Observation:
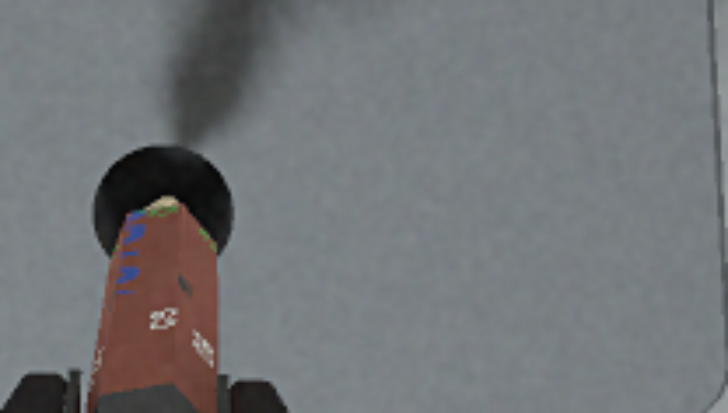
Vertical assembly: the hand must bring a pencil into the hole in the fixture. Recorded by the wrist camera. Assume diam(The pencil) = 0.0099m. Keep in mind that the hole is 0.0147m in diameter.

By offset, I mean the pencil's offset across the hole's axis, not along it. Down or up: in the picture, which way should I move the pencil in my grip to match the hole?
down
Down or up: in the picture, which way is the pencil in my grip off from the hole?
up
